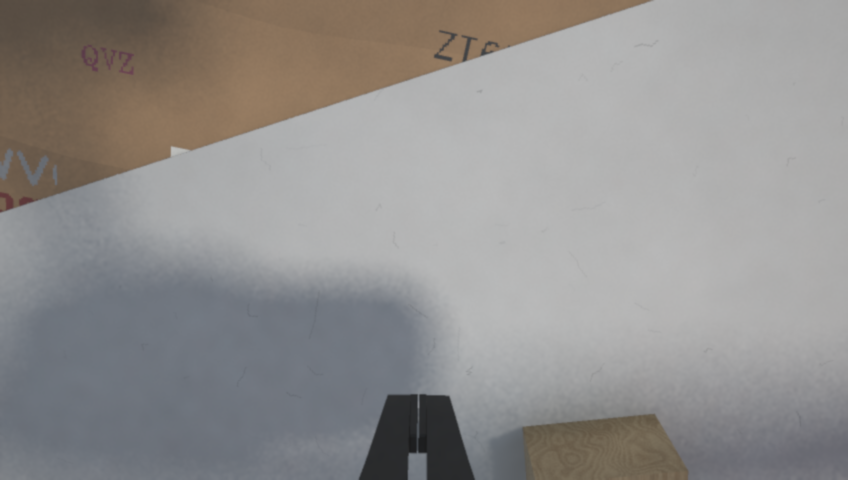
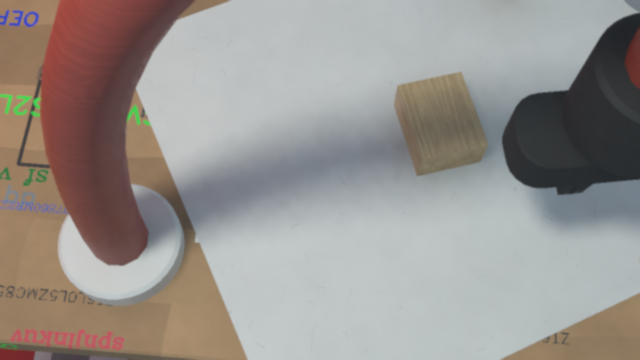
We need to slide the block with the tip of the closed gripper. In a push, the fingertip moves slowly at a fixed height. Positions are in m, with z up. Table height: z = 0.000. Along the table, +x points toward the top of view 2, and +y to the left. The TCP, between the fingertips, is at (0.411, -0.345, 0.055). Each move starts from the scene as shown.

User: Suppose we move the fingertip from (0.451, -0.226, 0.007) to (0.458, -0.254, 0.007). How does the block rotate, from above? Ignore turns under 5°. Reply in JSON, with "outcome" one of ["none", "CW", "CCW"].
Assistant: {"outcome": "CCW"}

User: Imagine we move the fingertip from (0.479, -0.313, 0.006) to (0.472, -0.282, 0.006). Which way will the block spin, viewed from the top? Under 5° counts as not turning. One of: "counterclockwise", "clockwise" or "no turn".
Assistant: clockwise

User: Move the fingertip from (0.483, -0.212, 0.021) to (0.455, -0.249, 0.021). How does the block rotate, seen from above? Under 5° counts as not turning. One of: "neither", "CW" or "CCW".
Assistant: CCW

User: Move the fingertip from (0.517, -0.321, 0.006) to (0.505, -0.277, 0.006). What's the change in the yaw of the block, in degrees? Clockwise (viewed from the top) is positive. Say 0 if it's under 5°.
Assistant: -17

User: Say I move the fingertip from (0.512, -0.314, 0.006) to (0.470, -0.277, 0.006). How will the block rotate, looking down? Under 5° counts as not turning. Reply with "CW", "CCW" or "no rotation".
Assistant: CW

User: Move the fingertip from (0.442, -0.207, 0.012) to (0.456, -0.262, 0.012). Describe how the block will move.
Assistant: It slides, and turns counterclockwise by about 30° (seen from above).
